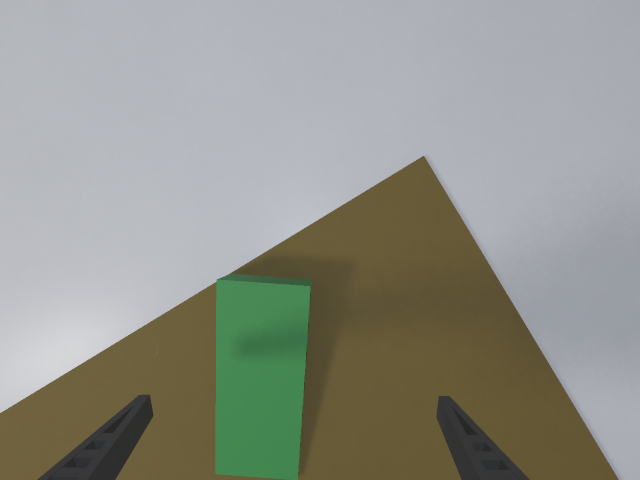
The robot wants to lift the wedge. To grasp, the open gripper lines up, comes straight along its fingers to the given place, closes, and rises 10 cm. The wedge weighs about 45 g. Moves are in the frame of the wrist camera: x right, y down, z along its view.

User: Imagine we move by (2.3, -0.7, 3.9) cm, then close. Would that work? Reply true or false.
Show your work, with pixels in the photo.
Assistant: Open fingertips: (240, 350) and (455, 350)
Their height above the table: 0.5 cm
Way in: a finger hits the wedge at (235, 371).
Answer: false

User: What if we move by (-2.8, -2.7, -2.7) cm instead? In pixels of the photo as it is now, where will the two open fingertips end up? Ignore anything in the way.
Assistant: (3, 358) and (372, 359)

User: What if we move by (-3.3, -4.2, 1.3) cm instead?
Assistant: (87, 286) and (344, 287)

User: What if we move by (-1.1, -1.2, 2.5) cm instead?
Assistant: (157, 348) and (392, 349)

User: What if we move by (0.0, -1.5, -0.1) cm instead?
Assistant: (150, 365) and (438, 366)

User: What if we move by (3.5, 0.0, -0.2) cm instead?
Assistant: (247, 408) and (539, 409)
